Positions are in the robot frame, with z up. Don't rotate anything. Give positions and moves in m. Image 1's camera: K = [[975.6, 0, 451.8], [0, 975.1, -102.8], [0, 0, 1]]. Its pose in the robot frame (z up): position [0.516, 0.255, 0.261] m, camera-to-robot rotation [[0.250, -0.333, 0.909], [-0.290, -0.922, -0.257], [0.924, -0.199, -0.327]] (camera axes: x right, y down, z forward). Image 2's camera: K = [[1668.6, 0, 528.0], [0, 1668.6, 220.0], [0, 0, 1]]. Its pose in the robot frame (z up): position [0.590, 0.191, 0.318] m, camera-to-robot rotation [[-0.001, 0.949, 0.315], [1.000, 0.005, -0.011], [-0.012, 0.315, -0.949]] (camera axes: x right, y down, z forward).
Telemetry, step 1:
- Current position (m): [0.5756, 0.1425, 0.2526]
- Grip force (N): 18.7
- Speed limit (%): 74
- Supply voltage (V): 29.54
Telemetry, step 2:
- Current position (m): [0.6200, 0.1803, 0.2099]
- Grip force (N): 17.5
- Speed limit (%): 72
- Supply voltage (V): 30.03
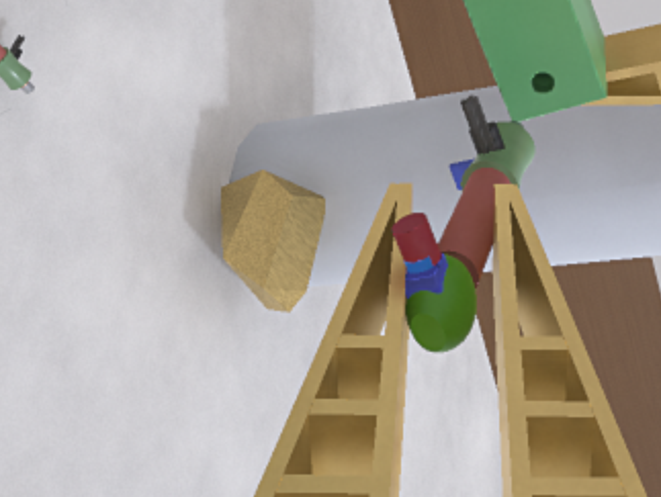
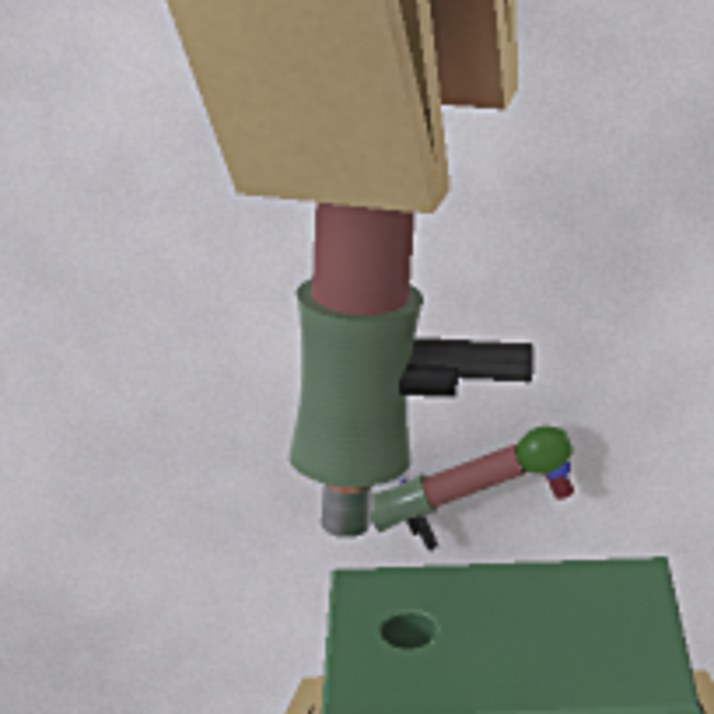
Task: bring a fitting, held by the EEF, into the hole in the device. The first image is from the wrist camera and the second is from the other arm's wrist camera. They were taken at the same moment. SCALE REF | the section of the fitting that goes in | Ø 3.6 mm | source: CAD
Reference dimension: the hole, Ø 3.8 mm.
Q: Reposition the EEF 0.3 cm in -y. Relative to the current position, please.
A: [0.0000, -0.0030, 0.0000]

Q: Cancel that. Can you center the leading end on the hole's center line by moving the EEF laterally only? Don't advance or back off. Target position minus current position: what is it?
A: [0.0008, 0.0048, 0.0058]
